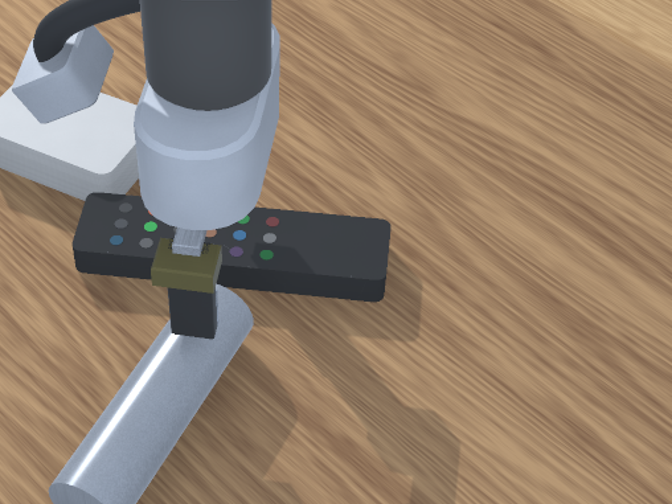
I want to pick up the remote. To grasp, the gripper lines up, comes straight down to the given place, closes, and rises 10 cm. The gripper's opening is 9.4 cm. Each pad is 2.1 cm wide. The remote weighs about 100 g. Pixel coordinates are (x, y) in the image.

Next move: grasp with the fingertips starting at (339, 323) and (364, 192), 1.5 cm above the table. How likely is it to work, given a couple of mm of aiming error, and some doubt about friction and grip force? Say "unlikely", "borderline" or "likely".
borderline
